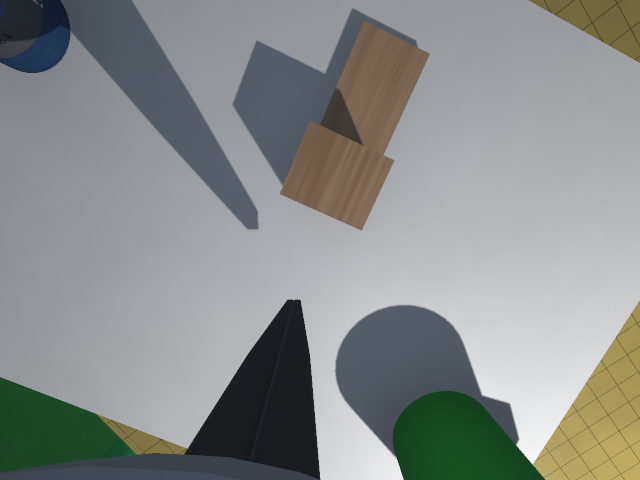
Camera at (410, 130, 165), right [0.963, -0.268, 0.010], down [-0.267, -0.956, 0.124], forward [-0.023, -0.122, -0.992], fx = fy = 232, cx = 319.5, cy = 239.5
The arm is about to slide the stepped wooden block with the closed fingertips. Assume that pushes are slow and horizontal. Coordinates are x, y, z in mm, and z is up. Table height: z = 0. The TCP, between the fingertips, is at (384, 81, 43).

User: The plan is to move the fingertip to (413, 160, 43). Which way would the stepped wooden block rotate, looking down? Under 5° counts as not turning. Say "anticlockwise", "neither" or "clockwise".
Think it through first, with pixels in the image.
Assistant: The push goes from (294, 308) to (306, 152).
In the image, it goes mostly up.
The center of mass is at (344, 157). Projected to the push's height, it's at (350, 146).
The push's line passes left of the center of mass.
Pushing up, left of the center of mass, turns it clockwise.
Answer: clockwise

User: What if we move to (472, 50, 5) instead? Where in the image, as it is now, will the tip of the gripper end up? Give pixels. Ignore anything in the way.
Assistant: (430, 295)

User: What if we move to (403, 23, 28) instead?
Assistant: (350, 374)
